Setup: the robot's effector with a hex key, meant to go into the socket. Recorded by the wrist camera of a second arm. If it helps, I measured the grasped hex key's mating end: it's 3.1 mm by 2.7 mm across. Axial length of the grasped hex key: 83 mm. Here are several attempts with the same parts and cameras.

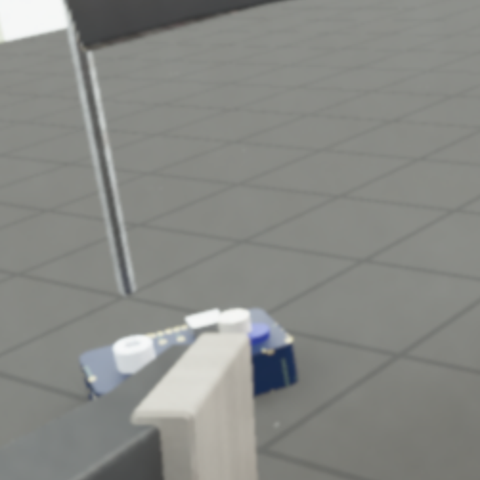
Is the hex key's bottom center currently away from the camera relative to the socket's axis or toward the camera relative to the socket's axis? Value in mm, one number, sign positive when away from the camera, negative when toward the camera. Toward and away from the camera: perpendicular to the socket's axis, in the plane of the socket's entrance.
0
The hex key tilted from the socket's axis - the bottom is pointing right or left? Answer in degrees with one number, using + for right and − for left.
-2
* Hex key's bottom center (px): (127, 291)
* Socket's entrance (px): (132, 343)
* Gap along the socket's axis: 11 mm

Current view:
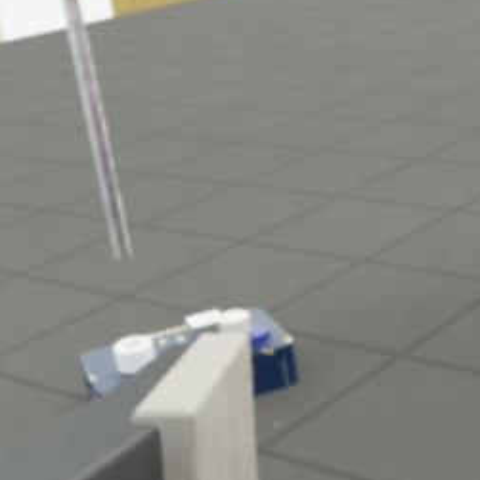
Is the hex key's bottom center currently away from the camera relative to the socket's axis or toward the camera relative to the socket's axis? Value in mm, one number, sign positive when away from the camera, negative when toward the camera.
0
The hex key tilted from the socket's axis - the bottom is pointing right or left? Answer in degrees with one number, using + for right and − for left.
-1
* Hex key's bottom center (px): (123, 258)
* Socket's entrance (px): (132, 343)
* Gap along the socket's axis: 18 mm
